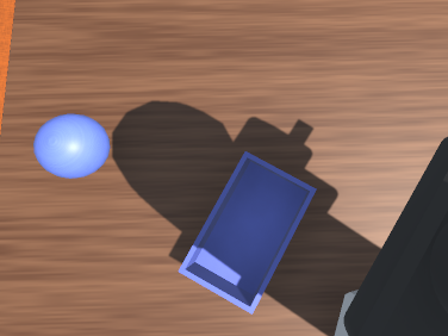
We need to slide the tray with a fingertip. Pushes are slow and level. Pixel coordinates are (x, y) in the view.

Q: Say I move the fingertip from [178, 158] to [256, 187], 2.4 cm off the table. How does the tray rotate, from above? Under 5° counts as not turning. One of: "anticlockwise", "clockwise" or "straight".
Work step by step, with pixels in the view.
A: In the view, it goes mostly right.
The center of mass is at [251, 227].
The push's line passes above the center of mass.
Pushing right, above the center of mass, turns it clockwise.
Answer: clockwise
